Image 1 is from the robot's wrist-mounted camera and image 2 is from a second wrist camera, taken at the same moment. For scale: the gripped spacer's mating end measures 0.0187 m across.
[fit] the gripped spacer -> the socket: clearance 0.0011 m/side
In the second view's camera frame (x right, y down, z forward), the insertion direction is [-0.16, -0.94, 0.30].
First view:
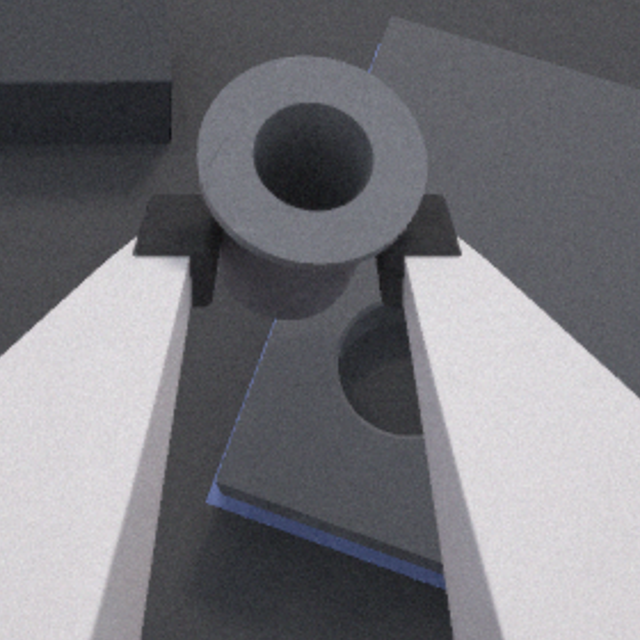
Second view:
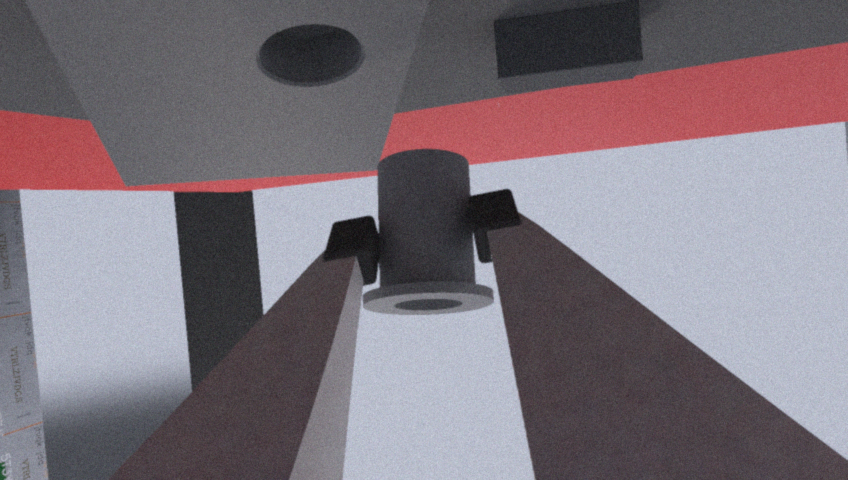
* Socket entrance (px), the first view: x=407, y=366
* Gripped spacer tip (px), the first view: x=285, y=253
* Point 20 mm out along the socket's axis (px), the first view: x=420, y=328
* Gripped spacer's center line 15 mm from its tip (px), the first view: x=298, y=206
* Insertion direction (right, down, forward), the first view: [0.01, 0.35, 0.94]
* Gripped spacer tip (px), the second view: x=423, y=166
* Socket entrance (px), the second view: x=311, y=57
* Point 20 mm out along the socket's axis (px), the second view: x=322, y=145
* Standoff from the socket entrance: 25 mm
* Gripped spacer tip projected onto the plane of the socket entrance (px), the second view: x=405, y=62
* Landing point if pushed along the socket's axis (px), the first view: x=287, y=310

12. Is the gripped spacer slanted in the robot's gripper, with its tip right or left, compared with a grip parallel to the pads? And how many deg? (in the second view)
6.8° right

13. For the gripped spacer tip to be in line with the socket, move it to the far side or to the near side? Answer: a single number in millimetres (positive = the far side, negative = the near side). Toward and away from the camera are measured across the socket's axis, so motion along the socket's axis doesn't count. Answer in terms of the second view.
-6

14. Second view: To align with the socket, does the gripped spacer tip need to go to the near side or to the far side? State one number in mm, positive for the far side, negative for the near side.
-6

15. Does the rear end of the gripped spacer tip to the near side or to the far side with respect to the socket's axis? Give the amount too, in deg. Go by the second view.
2.6° to the far side

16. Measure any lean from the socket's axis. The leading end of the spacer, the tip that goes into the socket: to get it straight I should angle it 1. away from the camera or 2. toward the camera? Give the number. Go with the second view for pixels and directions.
1

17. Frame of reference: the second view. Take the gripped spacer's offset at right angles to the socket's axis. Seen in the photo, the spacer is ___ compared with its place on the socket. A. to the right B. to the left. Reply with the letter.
A

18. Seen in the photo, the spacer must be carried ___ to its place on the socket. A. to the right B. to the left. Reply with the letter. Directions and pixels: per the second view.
B

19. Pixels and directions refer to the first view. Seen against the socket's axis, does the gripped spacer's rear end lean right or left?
Right

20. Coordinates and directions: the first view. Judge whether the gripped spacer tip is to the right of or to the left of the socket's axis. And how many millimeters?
19 mm left

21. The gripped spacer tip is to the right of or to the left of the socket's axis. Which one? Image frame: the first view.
Left
